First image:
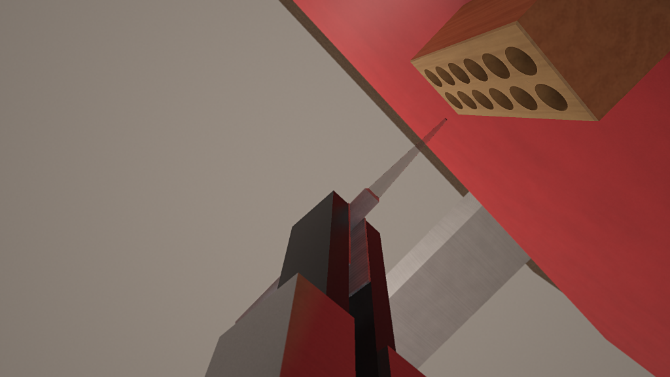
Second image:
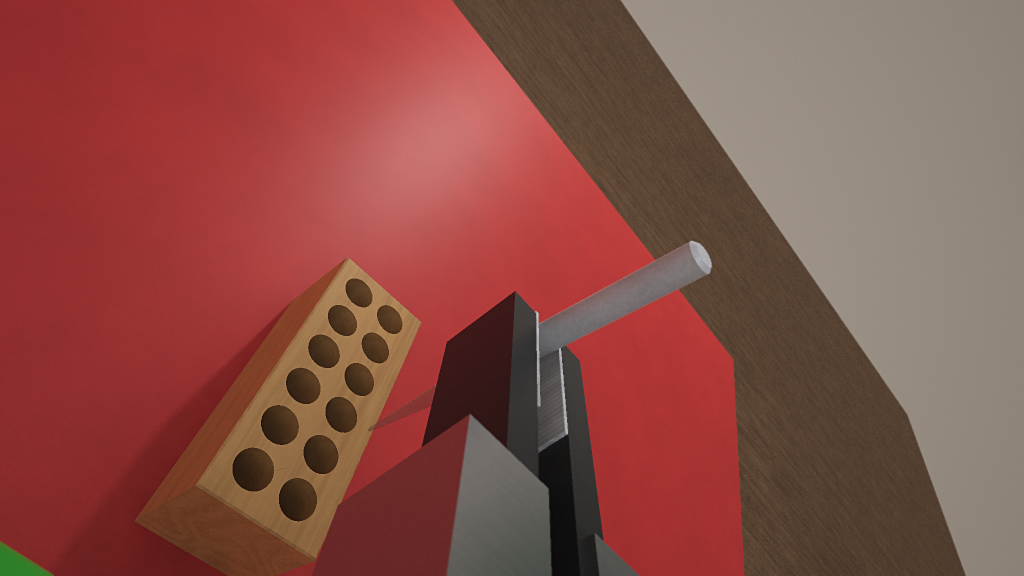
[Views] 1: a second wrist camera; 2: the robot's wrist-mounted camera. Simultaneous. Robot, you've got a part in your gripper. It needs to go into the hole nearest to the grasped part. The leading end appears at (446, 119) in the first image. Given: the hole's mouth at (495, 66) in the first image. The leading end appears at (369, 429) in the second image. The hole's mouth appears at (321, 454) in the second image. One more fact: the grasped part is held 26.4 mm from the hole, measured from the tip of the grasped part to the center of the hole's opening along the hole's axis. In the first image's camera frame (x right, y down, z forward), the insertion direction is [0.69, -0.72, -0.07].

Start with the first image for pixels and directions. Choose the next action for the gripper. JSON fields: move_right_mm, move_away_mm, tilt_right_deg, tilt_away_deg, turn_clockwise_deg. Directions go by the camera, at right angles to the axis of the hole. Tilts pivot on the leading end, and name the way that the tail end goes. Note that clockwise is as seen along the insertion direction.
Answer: {"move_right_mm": -0.5, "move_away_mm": 0.6, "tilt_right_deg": 0, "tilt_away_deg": 0, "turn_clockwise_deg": 0}
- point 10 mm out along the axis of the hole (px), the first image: (476, 86)
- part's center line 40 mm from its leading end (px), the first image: (370, 196)
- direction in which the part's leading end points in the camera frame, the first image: [0.69, -0.72, -0.07]
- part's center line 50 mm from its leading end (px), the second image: (487, 368)
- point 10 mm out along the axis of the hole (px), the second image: (339, 444)
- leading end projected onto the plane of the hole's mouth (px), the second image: (319, 455)
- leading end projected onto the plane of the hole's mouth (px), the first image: (497, 66)
